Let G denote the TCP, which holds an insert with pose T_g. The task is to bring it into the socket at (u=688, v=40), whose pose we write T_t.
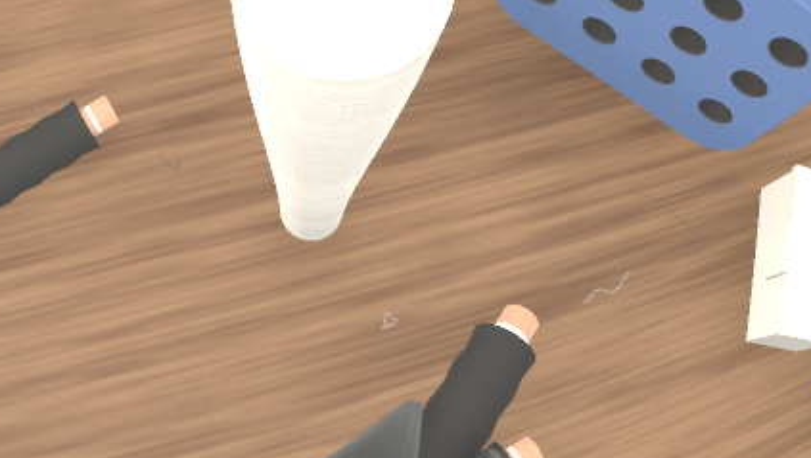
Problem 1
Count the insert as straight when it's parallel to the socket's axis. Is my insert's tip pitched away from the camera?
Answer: Yes.

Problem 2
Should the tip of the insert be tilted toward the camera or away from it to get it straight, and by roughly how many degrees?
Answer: Toward the camera, 12°

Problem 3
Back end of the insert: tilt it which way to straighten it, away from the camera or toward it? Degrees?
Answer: Away from the camera, 12°

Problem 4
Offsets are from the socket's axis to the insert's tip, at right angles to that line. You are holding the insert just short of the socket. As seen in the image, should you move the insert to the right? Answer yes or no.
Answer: Yes

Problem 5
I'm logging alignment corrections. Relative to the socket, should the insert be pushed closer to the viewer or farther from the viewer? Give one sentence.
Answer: It should be pushed closer to the viewer.

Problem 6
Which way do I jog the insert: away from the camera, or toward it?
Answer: toward
